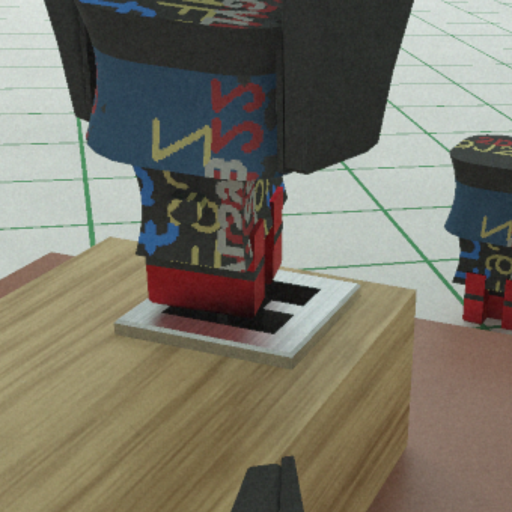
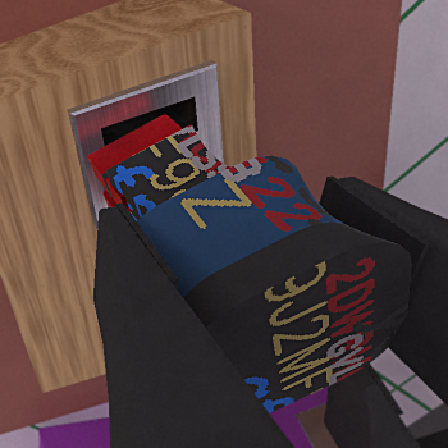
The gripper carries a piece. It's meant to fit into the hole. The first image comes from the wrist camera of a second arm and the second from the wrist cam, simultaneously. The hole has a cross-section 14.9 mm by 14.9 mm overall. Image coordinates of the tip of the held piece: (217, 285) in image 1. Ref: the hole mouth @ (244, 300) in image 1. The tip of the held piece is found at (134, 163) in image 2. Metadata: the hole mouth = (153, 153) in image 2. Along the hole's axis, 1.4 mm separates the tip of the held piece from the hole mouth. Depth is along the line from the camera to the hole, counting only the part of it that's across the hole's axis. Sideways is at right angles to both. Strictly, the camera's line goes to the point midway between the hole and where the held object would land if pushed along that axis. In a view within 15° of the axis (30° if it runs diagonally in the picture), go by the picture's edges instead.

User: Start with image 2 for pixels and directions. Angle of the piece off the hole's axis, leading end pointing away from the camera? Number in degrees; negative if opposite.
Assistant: -8.7
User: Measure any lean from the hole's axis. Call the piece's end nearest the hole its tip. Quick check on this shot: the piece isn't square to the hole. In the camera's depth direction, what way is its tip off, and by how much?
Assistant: Toward the camera, 8.7°
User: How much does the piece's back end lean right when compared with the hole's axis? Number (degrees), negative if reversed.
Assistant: 0.8
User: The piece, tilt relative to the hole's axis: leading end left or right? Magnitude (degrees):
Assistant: 0.8° left
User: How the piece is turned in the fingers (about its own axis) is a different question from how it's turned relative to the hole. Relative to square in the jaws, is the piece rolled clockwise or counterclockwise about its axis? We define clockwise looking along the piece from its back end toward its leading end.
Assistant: Counterclockwise
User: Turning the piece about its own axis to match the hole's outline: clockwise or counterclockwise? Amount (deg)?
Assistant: 9.6° clockwise
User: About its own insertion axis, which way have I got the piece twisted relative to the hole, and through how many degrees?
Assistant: Counterclockwise, through 9.6 degrees.
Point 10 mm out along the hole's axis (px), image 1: (242, 224)
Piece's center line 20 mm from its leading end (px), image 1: (213, 134)
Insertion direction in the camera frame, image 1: [-0.06, 0.88, 0.47]
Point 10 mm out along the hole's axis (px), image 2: (182, 183)
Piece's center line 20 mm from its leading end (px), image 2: (208, 244)
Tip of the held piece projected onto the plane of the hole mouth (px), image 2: (131, 159)
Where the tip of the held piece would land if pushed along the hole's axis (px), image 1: (218, 295)
